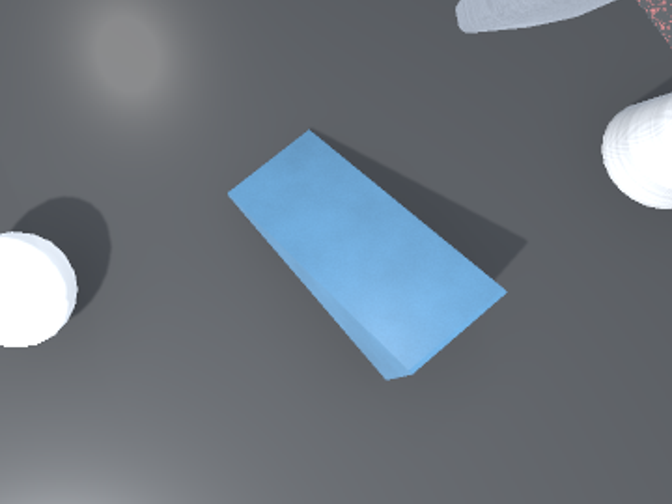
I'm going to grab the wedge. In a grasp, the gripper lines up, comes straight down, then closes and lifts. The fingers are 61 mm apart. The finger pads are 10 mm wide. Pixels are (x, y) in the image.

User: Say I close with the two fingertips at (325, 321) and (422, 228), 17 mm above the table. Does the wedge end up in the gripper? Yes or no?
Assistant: Yes
